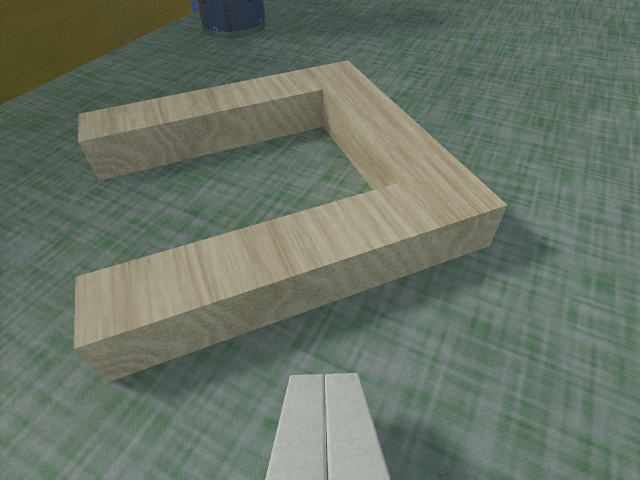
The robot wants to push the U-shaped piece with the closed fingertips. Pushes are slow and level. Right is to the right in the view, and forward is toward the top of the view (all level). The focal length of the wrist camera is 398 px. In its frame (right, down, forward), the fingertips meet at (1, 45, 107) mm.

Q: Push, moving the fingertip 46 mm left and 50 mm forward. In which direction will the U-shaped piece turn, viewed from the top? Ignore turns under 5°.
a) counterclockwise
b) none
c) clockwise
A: c

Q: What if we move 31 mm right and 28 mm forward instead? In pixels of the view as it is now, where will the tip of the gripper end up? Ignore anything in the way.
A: (422, 315)
